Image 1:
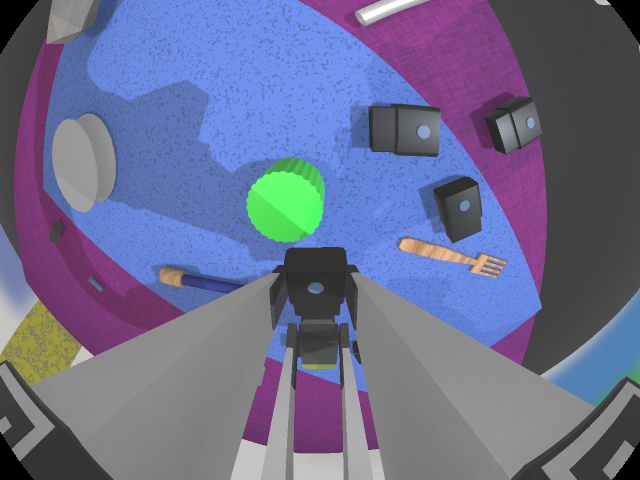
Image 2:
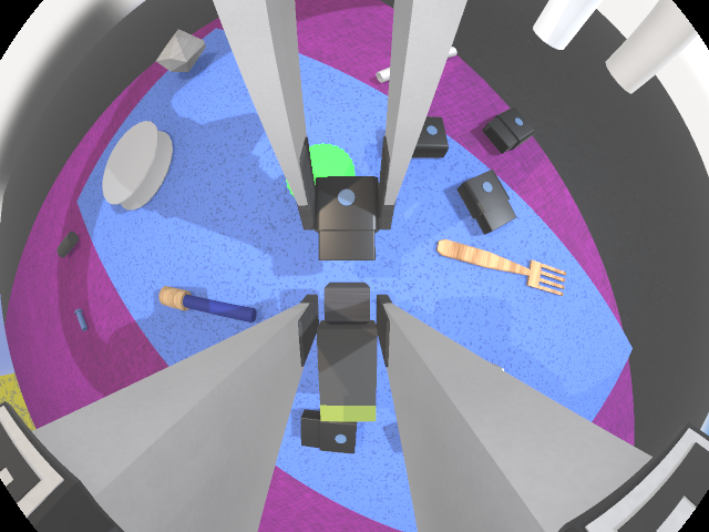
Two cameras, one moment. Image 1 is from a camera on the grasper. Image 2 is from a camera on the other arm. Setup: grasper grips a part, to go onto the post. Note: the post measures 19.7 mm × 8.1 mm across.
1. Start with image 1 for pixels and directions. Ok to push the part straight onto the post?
Yes. It's lined up and straight, so push it straight on.
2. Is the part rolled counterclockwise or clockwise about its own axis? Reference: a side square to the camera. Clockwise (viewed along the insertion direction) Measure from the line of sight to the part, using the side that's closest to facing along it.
Clockwise
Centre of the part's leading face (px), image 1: (317, 306)
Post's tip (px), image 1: (317, 316)
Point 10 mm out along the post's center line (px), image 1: (317, 306)
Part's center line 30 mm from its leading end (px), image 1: (315, 268)
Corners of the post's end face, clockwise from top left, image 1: (304, 313), (331, 313), (331, 319), (304, 319)
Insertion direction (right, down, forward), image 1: [0.00, 0.78, 0.62]
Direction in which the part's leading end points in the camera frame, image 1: [0.01, 0.78, 0.62]
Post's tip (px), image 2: (347, 282)
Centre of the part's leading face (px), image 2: (347, 260)
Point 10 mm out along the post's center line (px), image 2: (347, 259)
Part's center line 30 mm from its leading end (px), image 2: (347, 193)
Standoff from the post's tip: 0.96 cm
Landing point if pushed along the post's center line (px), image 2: (347, 282)
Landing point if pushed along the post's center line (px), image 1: (317, 316)
